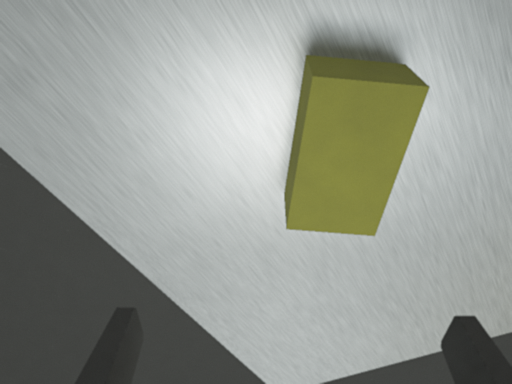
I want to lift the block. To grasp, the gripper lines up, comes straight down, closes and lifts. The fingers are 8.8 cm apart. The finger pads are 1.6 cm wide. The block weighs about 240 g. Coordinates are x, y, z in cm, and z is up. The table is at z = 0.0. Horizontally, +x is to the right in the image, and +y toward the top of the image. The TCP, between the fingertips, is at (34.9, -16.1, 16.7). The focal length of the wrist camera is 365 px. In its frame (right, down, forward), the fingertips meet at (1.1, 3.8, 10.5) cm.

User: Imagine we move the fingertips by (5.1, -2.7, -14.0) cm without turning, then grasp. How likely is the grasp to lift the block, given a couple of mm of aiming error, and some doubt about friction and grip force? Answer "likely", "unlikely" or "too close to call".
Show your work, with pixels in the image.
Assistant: Open fingertips: (288, 158) and (426, 161)
Their height above the table: 2.7 cm
Way in: clear.
The fingers overlap it by 1.3 cm from their tips.
Width at the pads: 6.2 cm
Once gripped, the pads press on it head-on.
Weight: about 240 g
Center of mass: (342, 151), 0.3 cm horizontally from the middle of where it's gripped
The pads can hold that.
Answer: likely

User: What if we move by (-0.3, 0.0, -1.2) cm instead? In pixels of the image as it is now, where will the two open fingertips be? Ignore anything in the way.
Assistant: (140, 287) and (421, 293)

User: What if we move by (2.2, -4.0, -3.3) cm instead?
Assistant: (230, 313) and (438, 318)
